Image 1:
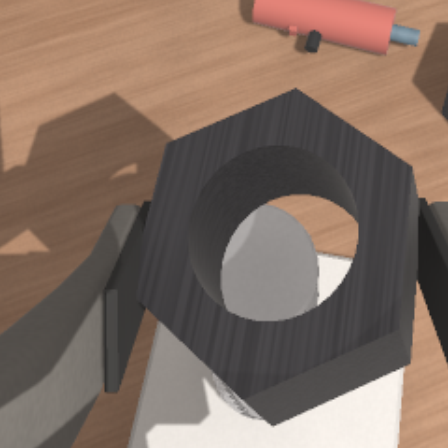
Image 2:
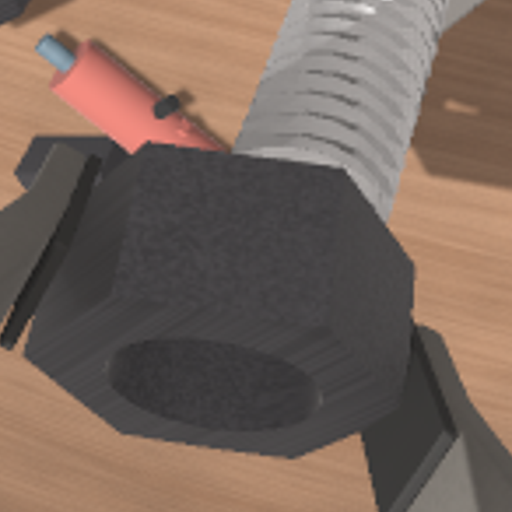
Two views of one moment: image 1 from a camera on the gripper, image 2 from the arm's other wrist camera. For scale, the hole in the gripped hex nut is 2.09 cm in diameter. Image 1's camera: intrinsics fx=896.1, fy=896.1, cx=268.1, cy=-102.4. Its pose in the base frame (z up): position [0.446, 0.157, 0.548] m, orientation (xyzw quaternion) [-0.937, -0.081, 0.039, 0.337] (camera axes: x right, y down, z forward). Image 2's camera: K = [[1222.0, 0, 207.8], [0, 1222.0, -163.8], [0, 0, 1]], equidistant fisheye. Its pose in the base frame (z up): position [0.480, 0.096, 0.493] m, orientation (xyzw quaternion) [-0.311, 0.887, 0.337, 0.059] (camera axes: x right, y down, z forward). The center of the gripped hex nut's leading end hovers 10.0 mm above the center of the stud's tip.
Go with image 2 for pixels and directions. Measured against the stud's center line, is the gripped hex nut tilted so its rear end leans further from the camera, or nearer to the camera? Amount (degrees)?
1.9 degrees further
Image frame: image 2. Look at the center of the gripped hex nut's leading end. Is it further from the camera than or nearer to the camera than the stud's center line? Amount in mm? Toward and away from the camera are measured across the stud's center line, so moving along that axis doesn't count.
5 mm nearer
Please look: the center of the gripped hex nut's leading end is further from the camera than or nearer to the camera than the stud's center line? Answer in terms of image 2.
Nearer
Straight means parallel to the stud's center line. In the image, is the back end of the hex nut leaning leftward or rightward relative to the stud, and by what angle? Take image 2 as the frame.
Rightward, 10.1°
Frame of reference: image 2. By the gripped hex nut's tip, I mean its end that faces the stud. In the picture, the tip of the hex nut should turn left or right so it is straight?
right
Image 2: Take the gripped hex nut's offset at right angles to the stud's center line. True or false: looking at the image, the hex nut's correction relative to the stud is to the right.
True
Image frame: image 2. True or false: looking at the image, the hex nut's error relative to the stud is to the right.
False
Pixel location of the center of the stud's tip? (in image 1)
(252, 266)
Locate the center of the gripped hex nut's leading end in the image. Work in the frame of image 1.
(296, 271)
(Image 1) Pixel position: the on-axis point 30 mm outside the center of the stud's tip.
(244, 185)
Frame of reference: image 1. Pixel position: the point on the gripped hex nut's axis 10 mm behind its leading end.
(282, 247)
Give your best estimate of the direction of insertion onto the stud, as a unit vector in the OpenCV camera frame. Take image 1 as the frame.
[0.02, 0.64, 0.77]
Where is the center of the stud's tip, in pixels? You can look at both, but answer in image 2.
(300, 211)
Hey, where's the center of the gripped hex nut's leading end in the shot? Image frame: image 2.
(237, 241)
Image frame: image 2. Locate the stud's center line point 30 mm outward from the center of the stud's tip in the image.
(216, 443)
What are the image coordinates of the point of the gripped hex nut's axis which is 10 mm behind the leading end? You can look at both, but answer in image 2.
(223, 325)
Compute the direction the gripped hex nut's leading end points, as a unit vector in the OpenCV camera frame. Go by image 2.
[0.15, -0.63, 0.76]
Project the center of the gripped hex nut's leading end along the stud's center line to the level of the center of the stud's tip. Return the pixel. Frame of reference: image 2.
(264, 169)
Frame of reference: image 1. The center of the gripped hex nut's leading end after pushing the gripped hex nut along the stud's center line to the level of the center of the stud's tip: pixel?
(296, 293)
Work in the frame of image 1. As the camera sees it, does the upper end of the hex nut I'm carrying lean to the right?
No
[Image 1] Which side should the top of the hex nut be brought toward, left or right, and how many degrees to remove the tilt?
Right, 10.3°
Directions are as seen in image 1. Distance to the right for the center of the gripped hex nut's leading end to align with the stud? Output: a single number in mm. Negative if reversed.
-6
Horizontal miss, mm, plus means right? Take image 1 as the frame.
6 mm
